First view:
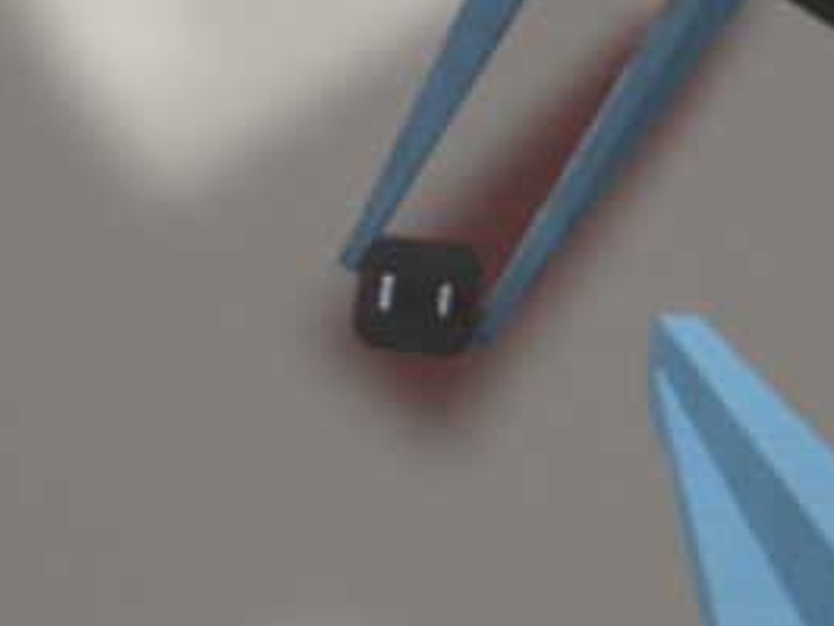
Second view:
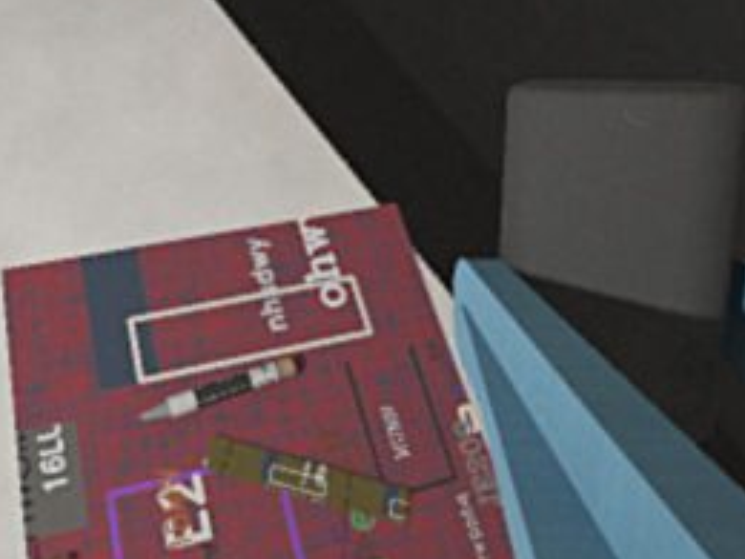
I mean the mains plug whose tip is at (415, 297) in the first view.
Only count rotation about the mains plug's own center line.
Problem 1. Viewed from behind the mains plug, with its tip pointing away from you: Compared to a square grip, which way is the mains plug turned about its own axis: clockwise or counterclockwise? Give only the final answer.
Clockwise
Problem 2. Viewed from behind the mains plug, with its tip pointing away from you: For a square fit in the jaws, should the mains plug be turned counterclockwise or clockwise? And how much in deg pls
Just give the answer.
Counterclockwise, 24°
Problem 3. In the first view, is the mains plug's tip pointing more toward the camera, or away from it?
Toward
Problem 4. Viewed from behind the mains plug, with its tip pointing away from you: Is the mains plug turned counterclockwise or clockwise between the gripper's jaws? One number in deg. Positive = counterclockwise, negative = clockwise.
-24
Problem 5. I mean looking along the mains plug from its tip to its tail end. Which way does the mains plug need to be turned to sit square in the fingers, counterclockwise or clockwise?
Clockwise
